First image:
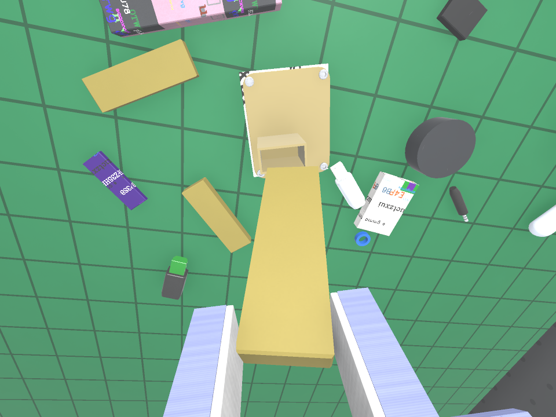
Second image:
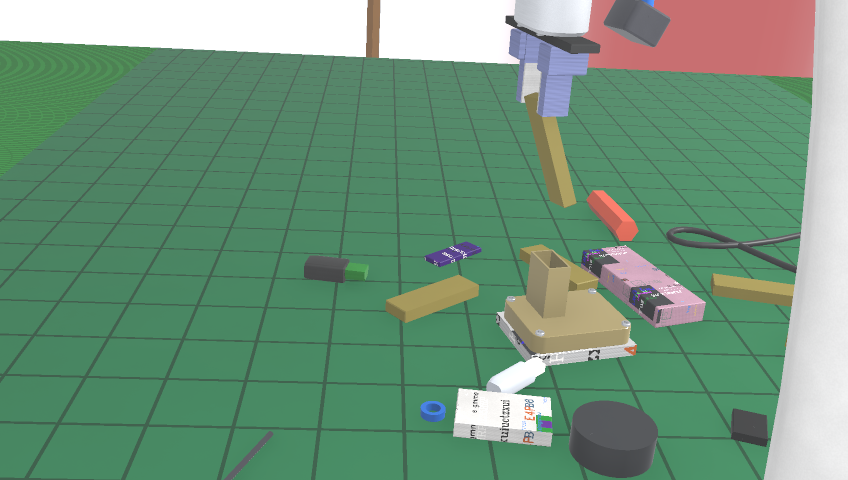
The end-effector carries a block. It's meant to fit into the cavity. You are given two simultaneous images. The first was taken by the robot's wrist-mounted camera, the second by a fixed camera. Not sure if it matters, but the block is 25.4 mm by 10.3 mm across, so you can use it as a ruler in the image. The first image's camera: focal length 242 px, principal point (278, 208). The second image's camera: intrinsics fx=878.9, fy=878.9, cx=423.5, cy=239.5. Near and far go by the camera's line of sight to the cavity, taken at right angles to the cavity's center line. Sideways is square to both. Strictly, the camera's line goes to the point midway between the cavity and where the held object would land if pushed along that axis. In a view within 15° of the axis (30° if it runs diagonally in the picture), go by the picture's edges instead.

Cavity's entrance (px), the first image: (283, 159)
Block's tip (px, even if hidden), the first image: (293, 174)
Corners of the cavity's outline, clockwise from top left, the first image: (259, 150), (304, 145), (305, 167), (262, 172)
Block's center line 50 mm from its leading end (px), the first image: (289, 255)
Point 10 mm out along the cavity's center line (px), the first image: (284, 163)
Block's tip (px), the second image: (563, 202)
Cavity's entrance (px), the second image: (550, 259)
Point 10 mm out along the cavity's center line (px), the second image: (552, 247)
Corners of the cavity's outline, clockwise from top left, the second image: (533, 251), (551, 250), (568, 266), (549, 268)
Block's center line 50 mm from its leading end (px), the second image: (547, 139)
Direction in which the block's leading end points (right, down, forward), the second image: [0.28, 0.91, 0.31]
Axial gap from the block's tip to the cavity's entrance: 46.6 mm
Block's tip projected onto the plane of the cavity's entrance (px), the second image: (556, 259)
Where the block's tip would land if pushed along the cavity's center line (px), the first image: (284, 153)

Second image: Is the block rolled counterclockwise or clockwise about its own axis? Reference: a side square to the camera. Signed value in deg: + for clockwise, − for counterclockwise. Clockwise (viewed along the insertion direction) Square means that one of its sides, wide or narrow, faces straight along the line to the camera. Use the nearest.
-21

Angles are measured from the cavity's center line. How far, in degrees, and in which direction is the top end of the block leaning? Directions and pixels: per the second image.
20° to the left

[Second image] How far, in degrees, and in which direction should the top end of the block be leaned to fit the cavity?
20° to the right

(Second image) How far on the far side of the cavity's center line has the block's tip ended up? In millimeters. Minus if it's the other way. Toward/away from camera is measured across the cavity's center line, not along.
+0.8

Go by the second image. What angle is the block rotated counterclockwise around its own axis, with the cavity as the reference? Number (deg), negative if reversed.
0

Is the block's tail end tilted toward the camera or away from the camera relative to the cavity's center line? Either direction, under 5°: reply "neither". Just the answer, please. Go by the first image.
Away

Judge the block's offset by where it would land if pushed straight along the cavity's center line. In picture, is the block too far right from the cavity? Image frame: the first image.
Yes
